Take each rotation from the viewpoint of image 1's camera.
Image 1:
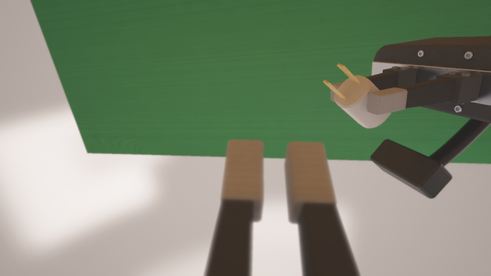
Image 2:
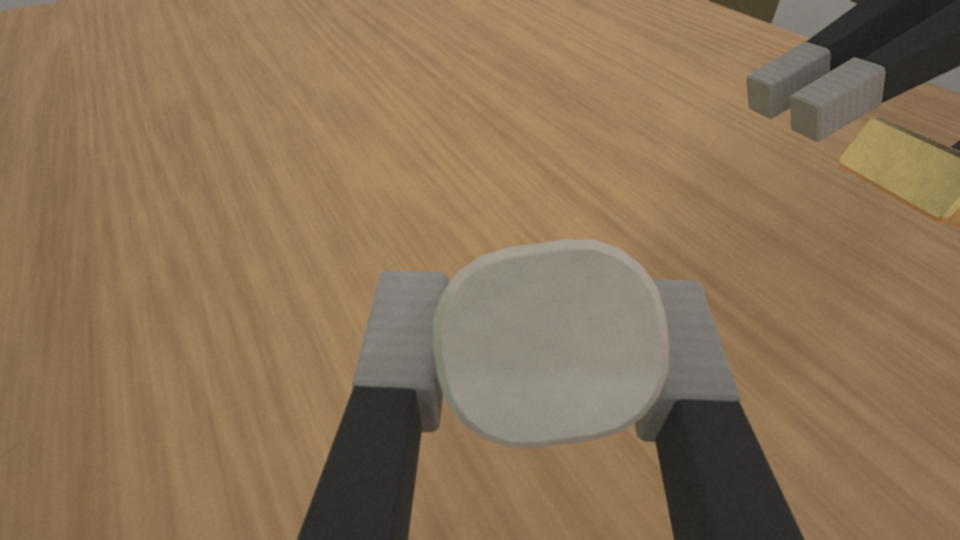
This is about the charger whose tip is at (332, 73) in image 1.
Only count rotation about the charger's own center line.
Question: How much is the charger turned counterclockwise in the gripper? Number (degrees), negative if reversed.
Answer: -10
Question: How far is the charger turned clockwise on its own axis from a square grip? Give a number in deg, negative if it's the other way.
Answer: 10
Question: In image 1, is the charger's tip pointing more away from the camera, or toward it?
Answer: Toward
